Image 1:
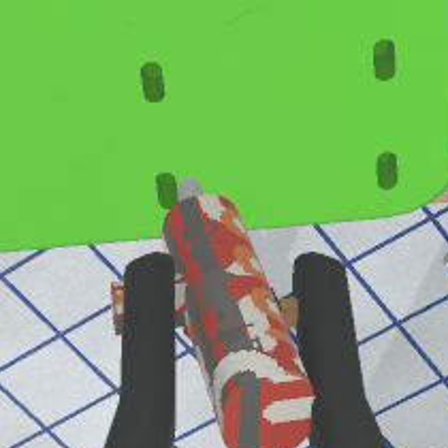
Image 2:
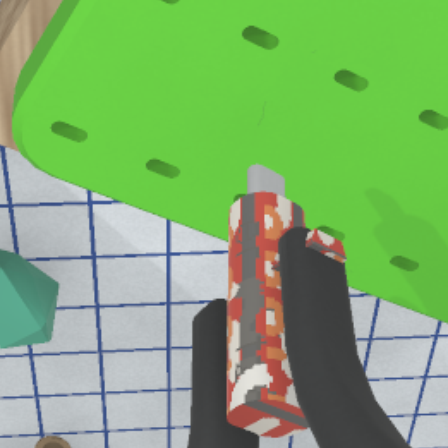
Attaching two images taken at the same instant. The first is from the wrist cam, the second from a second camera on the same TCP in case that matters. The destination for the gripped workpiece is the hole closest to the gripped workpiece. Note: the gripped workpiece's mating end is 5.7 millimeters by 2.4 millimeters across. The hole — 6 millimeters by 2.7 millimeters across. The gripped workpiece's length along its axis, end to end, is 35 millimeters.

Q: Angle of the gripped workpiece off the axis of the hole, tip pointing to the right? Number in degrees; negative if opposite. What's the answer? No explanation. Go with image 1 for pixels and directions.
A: -11

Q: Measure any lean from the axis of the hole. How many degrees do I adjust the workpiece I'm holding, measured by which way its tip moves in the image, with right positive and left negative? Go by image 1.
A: 11°

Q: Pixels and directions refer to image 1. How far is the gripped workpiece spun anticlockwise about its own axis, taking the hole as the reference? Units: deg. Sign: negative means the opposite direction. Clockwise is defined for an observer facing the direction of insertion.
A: -6

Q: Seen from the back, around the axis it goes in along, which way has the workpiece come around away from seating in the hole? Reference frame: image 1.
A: Clockwise

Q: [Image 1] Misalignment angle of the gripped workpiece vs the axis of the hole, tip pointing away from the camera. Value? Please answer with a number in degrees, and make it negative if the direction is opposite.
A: +1

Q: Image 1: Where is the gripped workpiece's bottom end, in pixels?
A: (188, 198)

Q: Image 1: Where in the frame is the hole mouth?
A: (152, 82)

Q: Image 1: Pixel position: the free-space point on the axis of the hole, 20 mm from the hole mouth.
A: (151, 170)

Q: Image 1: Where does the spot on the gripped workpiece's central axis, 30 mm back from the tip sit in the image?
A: (255, 381)

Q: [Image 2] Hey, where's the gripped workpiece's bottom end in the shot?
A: (266, 174)

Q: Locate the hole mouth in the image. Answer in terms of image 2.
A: (260, 37)

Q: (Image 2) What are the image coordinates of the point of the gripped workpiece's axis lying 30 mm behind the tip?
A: (269, 381)

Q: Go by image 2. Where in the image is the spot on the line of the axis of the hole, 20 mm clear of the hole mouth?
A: (277, 123)

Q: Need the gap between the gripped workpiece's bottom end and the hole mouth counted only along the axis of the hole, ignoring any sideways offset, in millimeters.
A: 26.1 mm

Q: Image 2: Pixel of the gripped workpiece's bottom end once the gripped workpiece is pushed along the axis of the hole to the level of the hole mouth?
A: (245, 57)

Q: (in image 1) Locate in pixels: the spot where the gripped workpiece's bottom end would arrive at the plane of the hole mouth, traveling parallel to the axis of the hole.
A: (185, 79)

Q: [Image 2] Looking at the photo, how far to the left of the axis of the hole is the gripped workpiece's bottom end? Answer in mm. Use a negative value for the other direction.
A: +2.7
